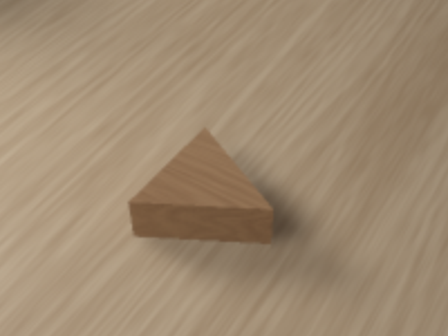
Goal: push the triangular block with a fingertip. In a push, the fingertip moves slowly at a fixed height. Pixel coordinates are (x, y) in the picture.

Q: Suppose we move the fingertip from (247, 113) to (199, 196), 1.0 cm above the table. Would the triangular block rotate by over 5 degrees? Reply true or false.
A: true
